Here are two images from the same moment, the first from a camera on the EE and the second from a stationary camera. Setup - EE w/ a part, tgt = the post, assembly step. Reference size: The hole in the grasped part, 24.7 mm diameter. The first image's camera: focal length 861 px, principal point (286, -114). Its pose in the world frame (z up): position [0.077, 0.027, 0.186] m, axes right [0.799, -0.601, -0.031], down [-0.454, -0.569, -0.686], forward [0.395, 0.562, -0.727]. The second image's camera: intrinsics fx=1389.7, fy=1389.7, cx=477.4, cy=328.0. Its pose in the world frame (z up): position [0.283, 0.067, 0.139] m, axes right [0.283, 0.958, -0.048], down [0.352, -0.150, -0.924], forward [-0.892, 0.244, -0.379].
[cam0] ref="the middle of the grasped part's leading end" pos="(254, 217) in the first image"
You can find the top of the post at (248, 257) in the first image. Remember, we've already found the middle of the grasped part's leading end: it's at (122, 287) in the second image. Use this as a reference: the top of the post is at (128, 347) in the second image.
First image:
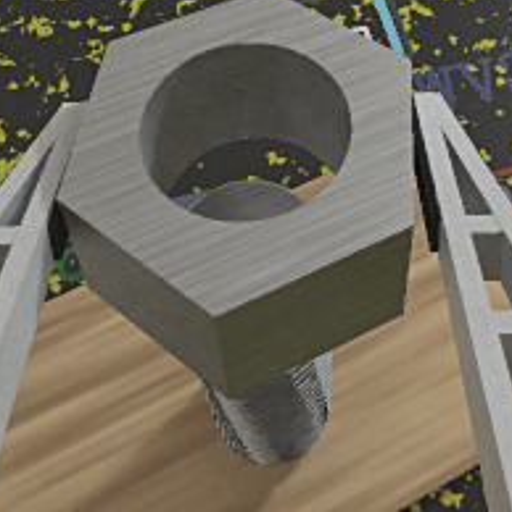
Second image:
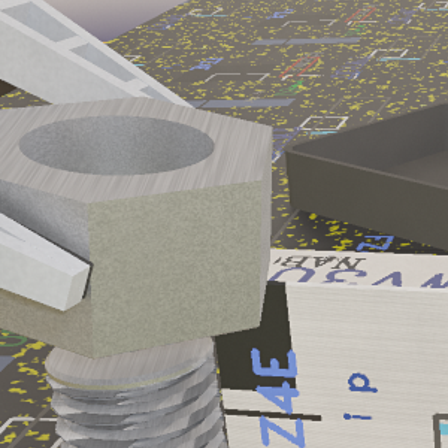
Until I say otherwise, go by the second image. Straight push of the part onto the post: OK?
No. Swing the part's tail end 6° left and 5° away from the camera, pivoting on its bottom. Move the part 2.1 mm away from the camera. Then push it straight on.
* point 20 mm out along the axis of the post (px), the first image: (237, 196)
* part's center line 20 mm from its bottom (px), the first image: (245, 126)
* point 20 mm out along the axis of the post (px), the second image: (107, 210)
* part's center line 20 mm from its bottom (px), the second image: (118, 146)
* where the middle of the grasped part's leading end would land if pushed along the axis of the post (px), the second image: (132, 352)
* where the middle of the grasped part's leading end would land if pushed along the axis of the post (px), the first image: (258, 245)
